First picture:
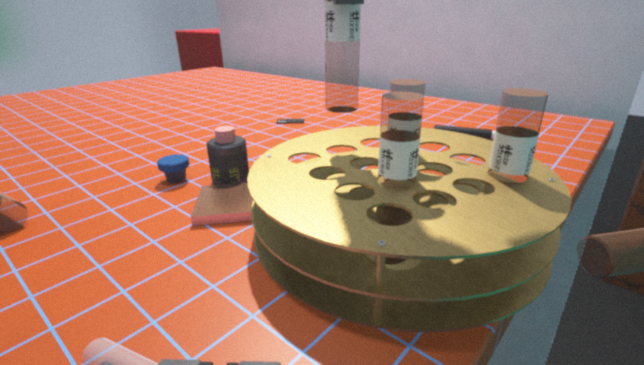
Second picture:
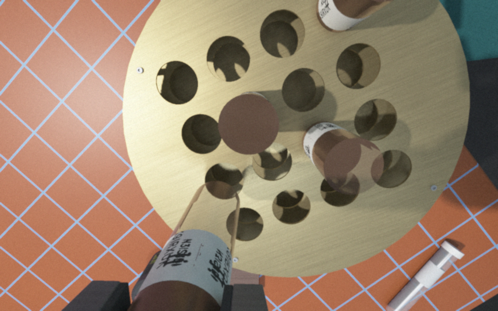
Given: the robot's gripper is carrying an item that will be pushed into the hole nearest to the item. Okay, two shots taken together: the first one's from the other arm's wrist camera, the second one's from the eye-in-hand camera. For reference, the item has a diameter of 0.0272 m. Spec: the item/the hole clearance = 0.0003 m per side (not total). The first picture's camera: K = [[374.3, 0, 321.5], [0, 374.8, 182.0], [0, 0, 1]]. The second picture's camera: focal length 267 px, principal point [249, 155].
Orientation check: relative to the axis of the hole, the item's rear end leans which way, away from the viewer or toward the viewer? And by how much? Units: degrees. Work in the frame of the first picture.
0°
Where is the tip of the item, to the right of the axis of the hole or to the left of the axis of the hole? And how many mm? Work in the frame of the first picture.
Left, 0.1 mm
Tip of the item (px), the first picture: [341, 109]
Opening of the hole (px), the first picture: [341, 149]
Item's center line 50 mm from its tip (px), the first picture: [342, 45]
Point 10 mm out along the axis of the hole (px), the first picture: [341, 138]
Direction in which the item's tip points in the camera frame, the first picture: [0.02, 0.91, 0.42]
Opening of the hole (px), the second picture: [224, 181]
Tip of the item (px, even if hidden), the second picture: [216, 202]
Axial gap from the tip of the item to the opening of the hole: 35.5 mm
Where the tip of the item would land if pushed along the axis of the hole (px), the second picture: [224, 181]
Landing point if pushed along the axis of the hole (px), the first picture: [341, 149]
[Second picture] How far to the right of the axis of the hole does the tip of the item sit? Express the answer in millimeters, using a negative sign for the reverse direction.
0.0
